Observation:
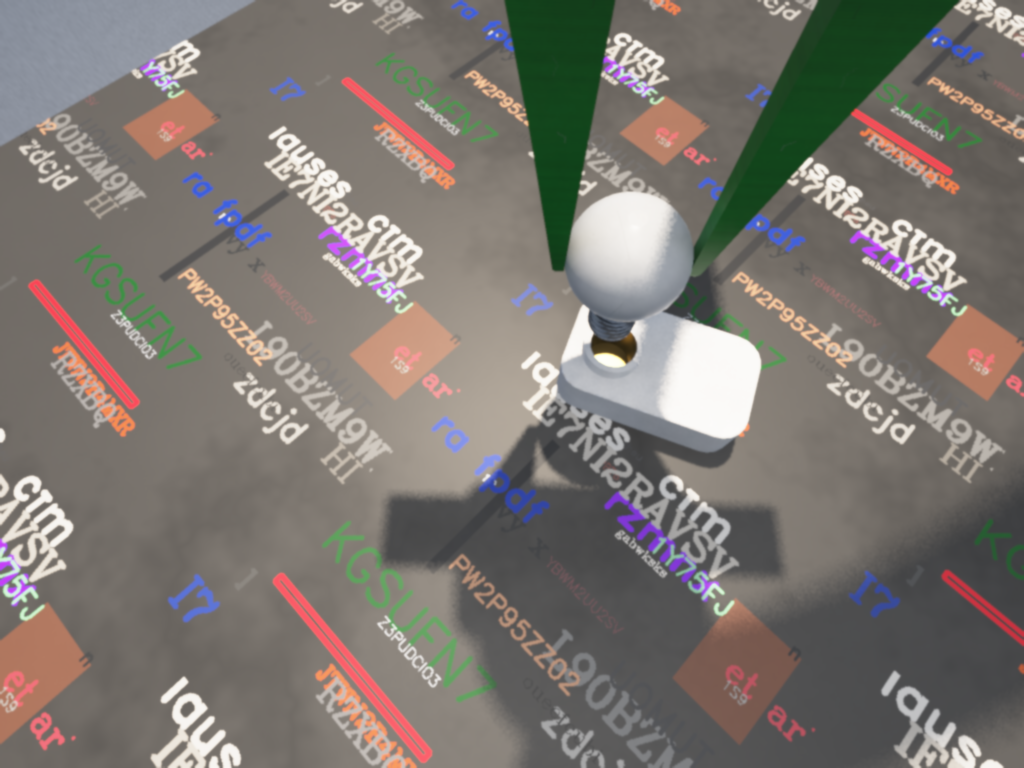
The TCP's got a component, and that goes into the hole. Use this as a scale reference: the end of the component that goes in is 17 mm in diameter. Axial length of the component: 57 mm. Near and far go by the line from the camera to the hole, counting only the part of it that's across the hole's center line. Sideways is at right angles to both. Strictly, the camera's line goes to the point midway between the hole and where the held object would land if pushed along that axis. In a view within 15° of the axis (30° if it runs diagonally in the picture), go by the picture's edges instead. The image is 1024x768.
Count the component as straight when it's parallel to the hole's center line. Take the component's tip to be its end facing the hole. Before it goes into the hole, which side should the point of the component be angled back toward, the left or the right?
It should be angled back toward the left.
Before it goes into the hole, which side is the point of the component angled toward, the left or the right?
It's angled toward the right.
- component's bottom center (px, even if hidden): [610, 320]
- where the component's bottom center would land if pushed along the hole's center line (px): [601, 344]
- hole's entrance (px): [613, 344]
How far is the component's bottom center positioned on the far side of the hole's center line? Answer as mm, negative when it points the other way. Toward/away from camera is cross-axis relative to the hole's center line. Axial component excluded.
-1.8
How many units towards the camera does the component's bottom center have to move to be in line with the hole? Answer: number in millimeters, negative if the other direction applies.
-1.8
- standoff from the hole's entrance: 19.4 mm
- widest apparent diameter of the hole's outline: 48 px
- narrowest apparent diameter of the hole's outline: 42 px
